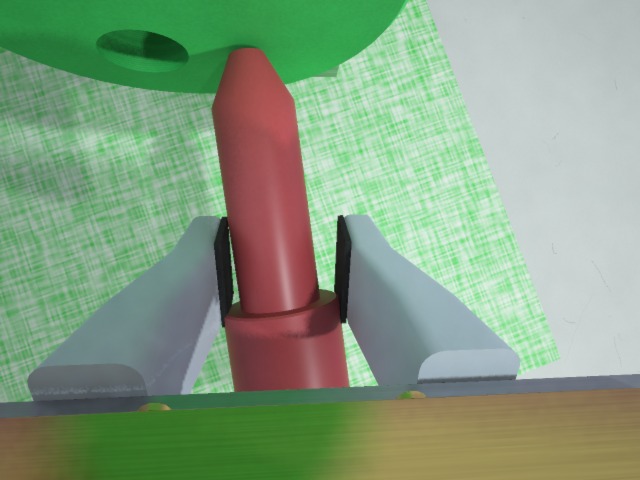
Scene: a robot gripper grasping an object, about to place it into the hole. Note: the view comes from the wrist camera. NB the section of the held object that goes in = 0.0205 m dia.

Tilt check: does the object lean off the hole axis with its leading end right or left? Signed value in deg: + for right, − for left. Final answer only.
-7

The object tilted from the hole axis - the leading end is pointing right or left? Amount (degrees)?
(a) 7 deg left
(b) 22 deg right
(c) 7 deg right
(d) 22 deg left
a

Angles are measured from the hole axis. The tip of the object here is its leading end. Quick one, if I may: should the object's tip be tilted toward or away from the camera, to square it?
Away

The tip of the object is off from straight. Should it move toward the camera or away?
away
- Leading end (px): [246, 54]
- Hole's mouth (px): [144, 53]
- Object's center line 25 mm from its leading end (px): [260, 157]
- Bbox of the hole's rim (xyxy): [95, 29, 188, 72]
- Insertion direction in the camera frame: [-0.05, -1.00, 0.06]
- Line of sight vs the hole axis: 64 deg
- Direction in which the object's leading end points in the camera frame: [-0.13, -0.99, -0.09]
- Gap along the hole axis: 1 mm
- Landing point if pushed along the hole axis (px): [246, 51]
